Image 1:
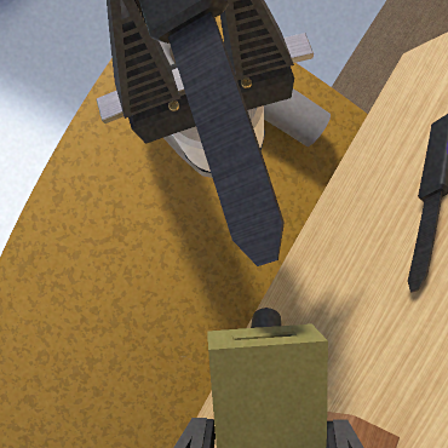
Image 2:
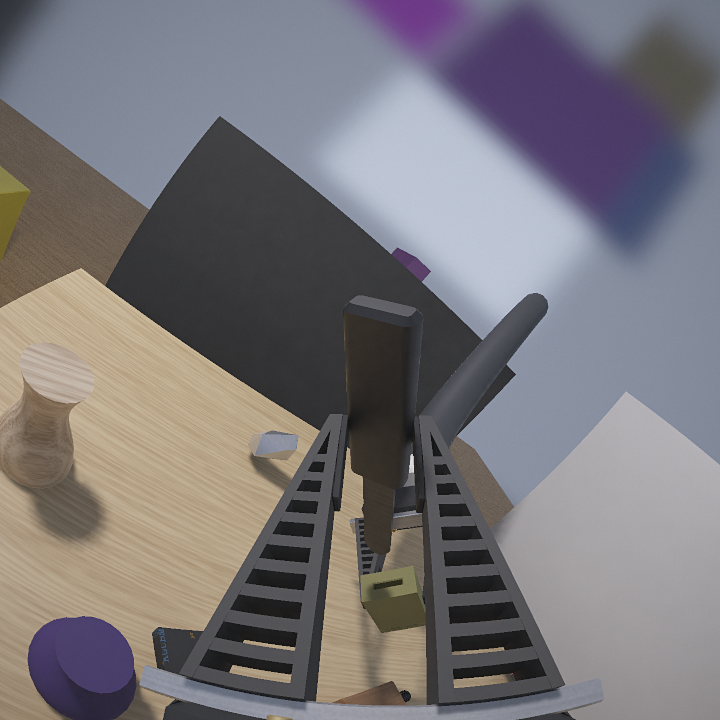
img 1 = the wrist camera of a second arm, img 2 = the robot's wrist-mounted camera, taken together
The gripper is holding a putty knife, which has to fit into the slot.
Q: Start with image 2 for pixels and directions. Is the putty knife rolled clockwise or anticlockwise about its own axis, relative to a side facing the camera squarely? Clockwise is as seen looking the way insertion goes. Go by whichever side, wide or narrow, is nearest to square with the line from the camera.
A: clockwise
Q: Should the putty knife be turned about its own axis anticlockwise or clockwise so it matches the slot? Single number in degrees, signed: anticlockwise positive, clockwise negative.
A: 32
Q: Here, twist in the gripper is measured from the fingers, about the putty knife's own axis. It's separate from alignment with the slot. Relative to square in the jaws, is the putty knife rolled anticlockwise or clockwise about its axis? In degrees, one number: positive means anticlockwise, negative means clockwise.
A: -26
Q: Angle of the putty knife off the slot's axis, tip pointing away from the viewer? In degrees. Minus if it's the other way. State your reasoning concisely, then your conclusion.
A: Tip at [377, 552]
50 mm back along its center line: [378, 499]
If it were straight, that would be at [348, 489]
The difference has a component of 17.7 px toward the viewer
At about 1.63 px/mm, that's 17.7 / 1.63 = 10.9 mm
Its tail end leans asin(10.9 / 50) = 13° that way, so its tip points away from the viewer
Final answer: 13
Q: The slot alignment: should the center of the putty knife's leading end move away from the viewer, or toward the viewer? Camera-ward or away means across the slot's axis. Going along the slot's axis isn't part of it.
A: toward
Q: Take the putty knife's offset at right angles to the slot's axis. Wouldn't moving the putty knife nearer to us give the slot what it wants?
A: Yes
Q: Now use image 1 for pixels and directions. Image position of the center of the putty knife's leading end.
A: [267, 263]
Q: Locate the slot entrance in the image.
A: [264, 335]
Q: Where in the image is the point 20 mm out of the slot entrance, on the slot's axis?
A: [261, 260]
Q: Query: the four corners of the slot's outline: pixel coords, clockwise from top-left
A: [234, 336], [292, 331], [294, 335], [235, 339]
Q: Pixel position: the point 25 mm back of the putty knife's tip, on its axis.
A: [236, 165]
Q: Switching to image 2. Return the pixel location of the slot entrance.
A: [387, 583]
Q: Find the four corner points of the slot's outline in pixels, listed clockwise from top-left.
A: [373, 583], [401, 578], [402, 583], [373, 589]
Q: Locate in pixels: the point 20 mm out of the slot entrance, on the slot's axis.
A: [379, 565]
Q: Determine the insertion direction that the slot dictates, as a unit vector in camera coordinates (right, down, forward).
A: [0.26, 0.86, 0.44]
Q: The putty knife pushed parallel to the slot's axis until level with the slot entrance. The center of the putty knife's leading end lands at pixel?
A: [385, 572]
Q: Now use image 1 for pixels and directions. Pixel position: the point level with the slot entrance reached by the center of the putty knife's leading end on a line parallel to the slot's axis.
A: [270, 344]
